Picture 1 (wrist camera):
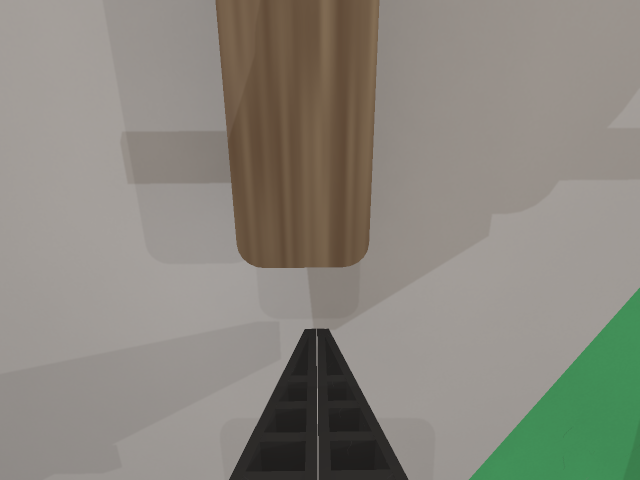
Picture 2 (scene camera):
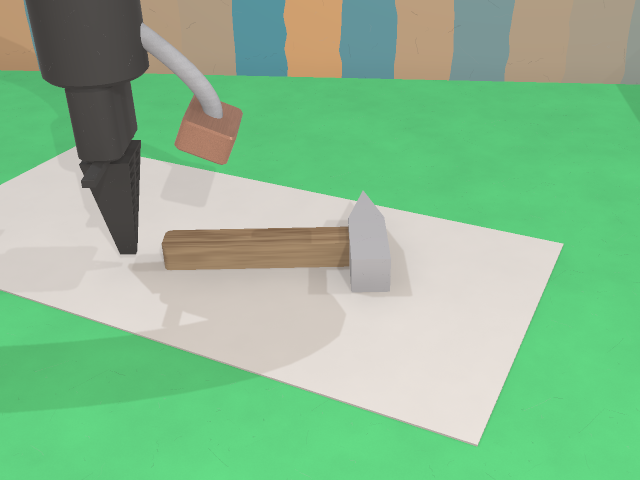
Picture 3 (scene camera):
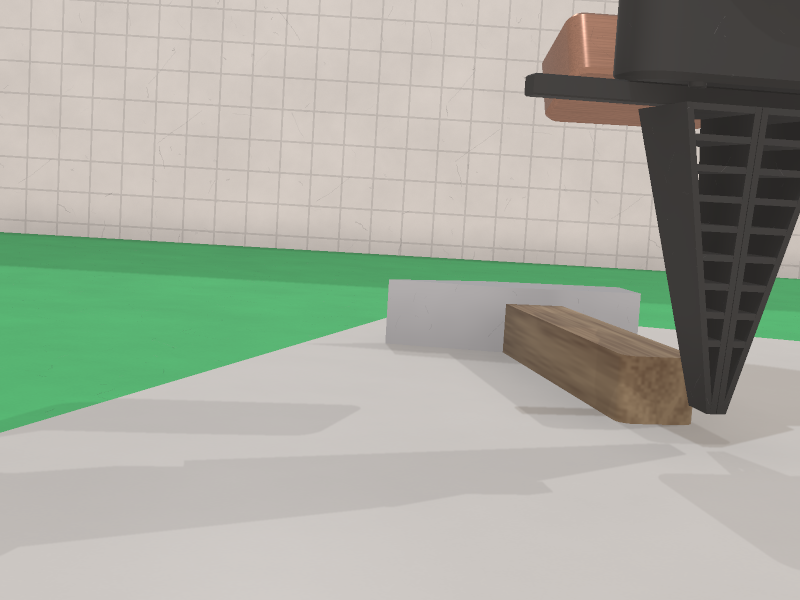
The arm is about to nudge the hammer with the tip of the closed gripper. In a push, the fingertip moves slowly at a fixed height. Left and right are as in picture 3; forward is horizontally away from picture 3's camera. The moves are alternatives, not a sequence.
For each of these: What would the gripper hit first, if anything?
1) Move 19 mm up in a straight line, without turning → Nothing
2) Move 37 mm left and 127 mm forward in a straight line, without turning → The hammer
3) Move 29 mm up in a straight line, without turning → Nothing
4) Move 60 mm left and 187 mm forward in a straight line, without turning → The hammer
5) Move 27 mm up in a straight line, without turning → Nothing
